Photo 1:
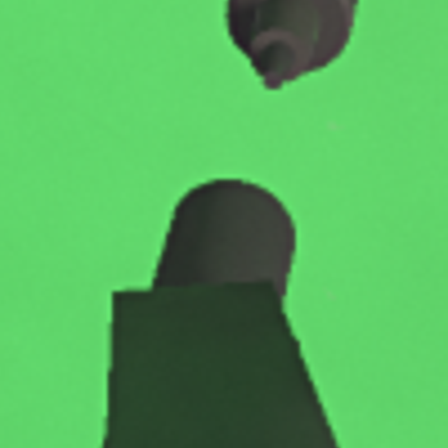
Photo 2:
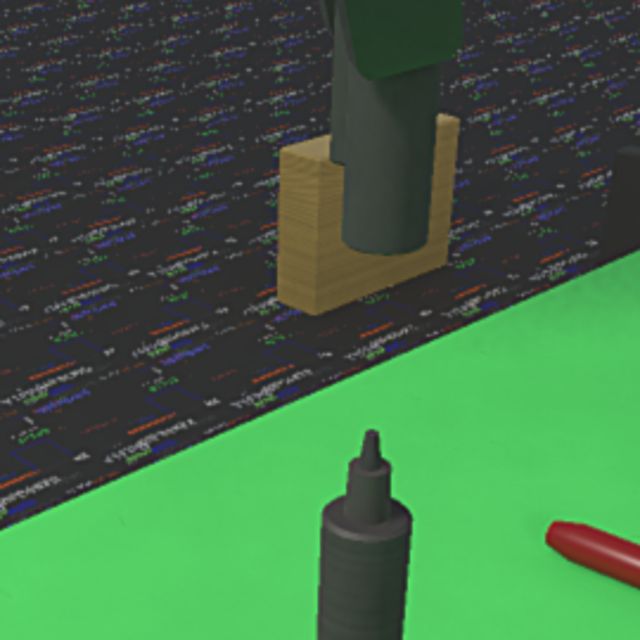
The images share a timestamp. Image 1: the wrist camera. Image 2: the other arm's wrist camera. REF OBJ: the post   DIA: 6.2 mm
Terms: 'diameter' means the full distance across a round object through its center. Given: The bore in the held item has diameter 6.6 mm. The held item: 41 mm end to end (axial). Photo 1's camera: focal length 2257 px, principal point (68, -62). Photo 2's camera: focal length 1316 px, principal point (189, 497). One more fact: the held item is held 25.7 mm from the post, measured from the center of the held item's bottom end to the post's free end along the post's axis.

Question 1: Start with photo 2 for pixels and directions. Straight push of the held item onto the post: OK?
Yes. It's lined up and straight, so guide it straight on.
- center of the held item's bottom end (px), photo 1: (233, 231)
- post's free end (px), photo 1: (272, 81)
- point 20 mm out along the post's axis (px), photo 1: (243, 195)
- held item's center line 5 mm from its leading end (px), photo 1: (224, 265)
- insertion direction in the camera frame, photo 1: [0.20, -0.41, 0.89]
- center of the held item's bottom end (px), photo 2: (384, 240)
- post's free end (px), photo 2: (372, 432)
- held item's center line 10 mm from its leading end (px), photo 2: (389, 157)
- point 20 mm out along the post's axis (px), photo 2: (381, 286)
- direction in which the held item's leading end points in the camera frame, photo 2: [0.02, 0.86, 0.52]
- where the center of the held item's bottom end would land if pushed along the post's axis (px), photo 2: (372, 432)
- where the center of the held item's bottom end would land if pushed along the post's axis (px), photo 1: (272, 81)
